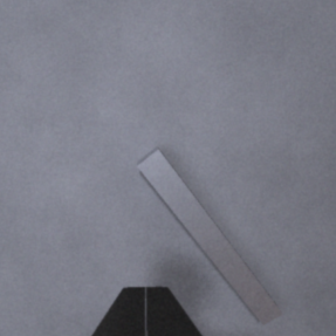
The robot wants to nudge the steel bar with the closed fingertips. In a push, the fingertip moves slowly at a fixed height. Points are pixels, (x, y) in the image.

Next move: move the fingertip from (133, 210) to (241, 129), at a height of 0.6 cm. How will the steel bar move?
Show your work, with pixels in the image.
In the image, it goes mostly right.
The center of mass is at (214, 241).
The push's line passes above the center of mass.
Pushing right, above the center of mass, turns it clockwise.
Answer: It slides, and turns clockwise by about 40° (seen from above).
